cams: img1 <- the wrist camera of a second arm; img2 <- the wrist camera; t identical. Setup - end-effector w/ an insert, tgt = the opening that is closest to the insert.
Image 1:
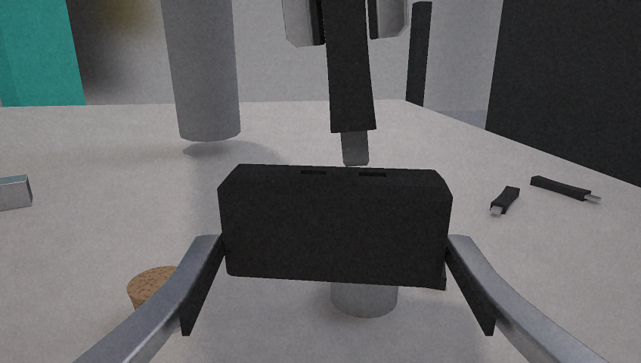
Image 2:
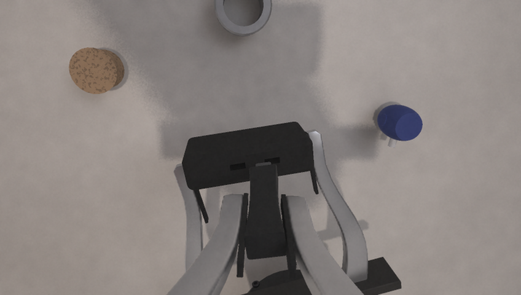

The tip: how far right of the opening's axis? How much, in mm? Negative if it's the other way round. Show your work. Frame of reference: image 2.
Tip at [263, 164], opening at [272, 161]
Gap along the axis ≈ 2.3 mm
Pushed straight in, it lands at [262, 162]
Its miss has a component of 9.4 px left
Scale that way ≈ 2.4 px/mm
Offset = 9.4 / 2.4 = 3.9 mm
Answer: -3.9

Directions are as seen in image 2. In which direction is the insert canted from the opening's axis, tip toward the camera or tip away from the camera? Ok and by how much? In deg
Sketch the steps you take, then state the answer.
If it were straight, the insert would be seen about 26° from end-on
It's seen about 23° from end-on
Its tail end leans 26 - 23 = 3° toward the camera, so its tip points away from the camera
Answer: away, 3°

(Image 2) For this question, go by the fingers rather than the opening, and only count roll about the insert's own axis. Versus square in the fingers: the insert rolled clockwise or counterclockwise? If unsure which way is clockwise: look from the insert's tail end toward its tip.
counterclockwise

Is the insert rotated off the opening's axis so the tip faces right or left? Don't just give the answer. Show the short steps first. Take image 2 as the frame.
Tip at [263, 164]
50 mm back along its center line: [265, 240]
If it were straight, that would be at [286, 243]
The difference has a component of 19.0 px left
At about 3.8 px/mm, that's 19.0 / 3.8 = 5.0 mm
Its tail end leans asin(5.0 / 50) = 6° that way, so its tip points right
Answer: right
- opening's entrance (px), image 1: [372, 174]
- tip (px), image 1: [356, 164]
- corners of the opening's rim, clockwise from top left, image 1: [359, 171], [385, 172], [386, 176], [359, 175]
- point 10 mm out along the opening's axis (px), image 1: [374, 134]
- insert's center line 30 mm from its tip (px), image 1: [346, 33]
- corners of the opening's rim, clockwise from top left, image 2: [264, 159], [279, 156], [280, 162], [265, 165]
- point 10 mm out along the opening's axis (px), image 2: [276, 171]
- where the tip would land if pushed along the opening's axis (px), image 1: [356, 173]

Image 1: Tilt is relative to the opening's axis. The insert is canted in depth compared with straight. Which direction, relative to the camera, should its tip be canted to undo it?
Away from the camera

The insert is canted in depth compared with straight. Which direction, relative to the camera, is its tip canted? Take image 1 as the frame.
Toward the camera
